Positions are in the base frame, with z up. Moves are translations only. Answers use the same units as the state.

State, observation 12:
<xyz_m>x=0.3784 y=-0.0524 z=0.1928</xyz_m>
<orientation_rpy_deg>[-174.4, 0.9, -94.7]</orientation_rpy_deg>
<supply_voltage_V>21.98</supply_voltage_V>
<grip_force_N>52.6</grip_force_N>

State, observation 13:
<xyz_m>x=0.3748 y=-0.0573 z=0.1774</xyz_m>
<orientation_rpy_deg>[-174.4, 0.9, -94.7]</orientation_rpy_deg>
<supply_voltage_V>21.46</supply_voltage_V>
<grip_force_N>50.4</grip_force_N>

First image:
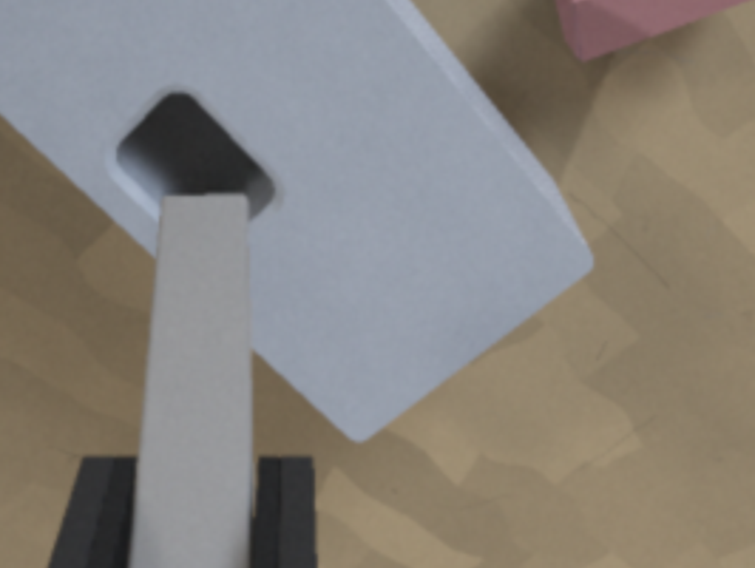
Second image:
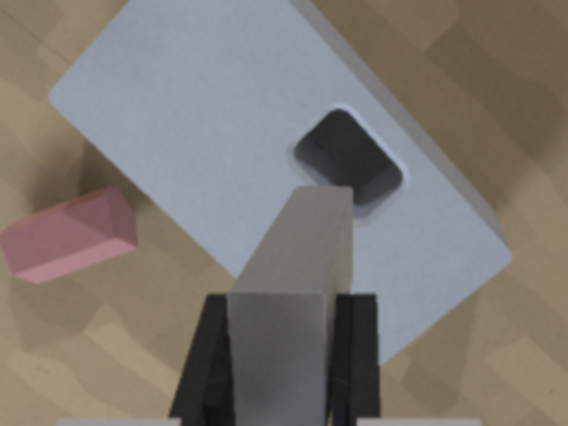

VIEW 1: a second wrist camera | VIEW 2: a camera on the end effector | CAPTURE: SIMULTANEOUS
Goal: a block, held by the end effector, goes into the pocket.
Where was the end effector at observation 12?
x=0.3784 y=-0.0524 z=0.1928

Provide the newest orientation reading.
[-174.4, 0.9, -94.7]

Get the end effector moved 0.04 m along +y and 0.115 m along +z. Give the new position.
x=0.3748 y=-0.0173 z=0.2924
